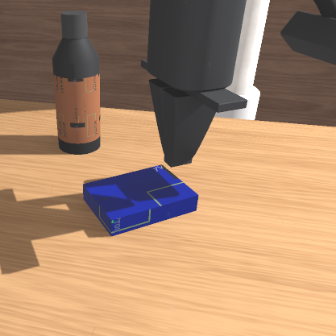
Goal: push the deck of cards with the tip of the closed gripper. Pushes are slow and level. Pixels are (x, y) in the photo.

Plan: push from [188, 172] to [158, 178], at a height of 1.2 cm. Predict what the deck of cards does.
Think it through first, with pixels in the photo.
In the photo, it goes mostly left.
The center of mass is at [138, 197].
The push's line passes above the center of mass.
Pushing left, above the center of mass, turns it counterclockwise.
Answer: It slides, and turns counterclockwise by about 10° (seen from above).
